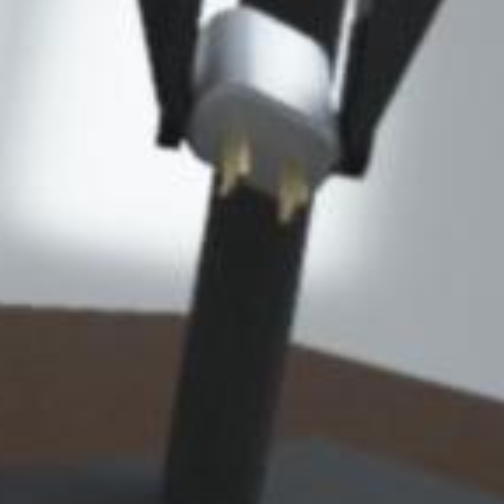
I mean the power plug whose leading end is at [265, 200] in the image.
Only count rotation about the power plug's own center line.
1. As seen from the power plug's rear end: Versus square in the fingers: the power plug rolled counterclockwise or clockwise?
counterclockwise
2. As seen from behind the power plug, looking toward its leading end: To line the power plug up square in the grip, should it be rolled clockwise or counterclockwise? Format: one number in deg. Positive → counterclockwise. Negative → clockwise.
-20
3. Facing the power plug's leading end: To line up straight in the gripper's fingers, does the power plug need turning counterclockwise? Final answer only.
yes
